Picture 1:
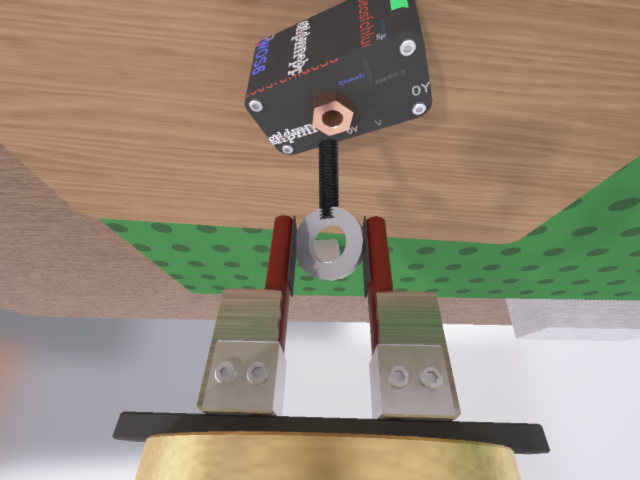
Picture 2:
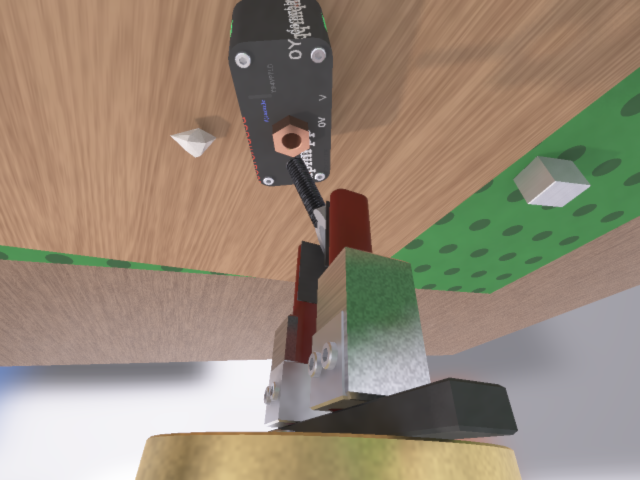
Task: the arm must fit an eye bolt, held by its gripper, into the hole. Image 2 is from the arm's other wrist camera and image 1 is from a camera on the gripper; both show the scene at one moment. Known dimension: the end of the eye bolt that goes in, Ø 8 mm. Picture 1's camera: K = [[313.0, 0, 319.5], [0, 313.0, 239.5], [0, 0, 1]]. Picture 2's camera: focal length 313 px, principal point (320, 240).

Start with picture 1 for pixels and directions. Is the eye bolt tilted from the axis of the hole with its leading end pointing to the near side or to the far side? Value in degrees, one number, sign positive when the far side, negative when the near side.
-17

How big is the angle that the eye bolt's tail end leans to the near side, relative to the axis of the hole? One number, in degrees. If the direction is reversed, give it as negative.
-17

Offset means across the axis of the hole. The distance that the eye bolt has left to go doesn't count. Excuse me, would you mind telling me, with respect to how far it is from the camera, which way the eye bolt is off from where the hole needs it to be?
Too far from the camera

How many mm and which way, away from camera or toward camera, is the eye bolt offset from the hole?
1 mm away from the camera.

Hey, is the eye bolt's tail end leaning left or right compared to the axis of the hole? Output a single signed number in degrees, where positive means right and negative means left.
1
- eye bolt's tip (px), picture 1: (328, 142)
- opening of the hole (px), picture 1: (332, 119)
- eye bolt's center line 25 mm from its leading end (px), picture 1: (329, 203)
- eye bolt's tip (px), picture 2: (294, 163)
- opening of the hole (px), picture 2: (291, 141)
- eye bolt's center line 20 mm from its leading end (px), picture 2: (312, 199)
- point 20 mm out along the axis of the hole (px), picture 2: (294, 174)
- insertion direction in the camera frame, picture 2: [-0.11, -0.84, 0.54]
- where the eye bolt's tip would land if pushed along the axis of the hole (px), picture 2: (292, 144)
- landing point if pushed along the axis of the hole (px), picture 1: (328, 121)
